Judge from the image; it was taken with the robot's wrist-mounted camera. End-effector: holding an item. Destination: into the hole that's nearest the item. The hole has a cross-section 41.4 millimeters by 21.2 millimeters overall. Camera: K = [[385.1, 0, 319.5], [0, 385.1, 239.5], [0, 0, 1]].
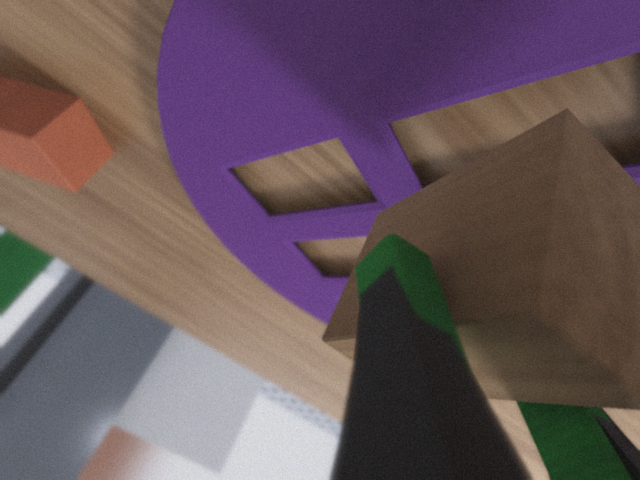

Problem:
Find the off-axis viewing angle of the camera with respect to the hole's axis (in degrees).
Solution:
38
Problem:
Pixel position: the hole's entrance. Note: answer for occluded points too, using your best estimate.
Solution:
(508, 144)
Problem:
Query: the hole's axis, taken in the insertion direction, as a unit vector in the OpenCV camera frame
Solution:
[0.37, -0.77, 0.52]
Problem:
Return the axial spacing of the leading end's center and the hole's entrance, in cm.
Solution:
1.35
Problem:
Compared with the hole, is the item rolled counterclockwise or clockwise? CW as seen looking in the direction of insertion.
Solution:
counterclockwise
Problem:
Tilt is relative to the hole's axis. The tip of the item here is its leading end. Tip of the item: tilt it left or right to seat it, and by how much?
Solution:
Left by 2°
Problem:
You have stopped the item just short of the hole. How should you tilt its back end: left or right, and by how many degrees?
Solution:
Right, 2°
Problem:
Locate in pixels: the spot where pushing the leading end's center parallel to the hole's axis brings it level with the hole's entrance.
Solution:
(497, 155)
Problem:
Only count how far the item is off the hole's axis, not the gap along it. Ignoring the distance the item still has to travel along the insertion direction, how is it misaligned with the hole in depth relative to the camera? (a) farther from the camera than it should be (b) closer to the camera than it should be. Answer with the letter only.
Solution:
a
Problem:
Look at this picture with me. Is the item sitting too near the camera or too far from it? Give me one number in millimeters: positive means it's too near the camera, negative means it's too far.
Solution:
-2.8 mm
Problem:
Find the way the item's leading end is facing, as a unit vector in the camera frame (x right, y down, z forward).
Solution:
[0.41, -0.77, 0.49]
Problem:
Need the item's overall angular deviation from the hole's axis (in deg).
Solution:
2
